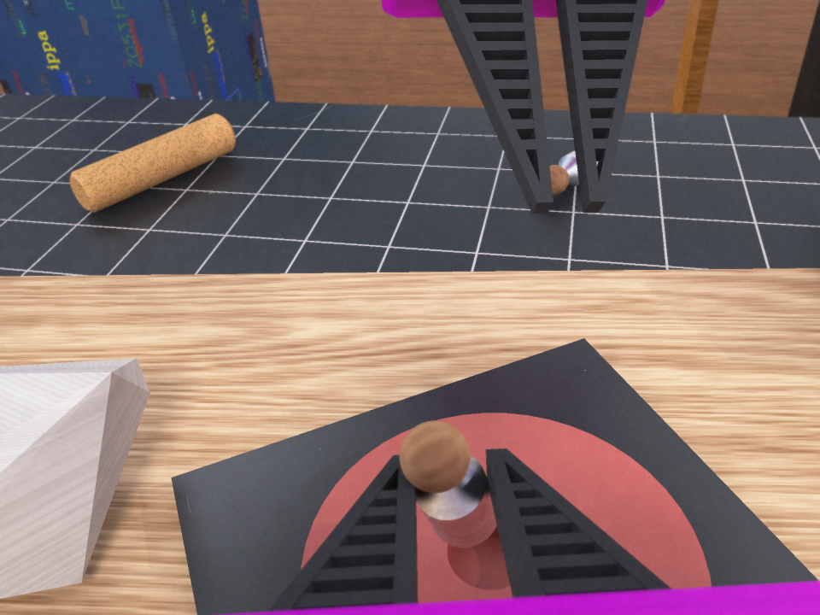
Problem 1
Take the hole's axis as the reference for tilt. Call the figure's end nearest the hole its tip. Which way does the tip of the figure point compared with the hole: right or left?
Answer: Right
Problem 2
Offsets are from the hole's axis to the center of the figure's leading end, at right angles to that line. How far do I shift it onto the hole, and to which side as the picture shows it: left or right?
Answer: 5.2 mm to the right
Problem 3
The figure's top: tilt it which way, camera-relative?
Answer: Away from the camera.
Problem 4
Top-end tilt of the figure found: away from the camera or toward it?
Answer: The top end is tilted 12.2° toward the camera.
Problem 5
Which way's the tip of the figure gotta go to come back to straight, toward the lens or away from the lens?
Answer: Toward
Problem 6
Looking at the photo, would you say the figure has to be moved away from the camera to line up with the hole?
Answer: Yes
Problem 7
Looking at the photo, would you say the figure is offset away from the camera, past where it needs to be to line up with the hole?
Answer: No
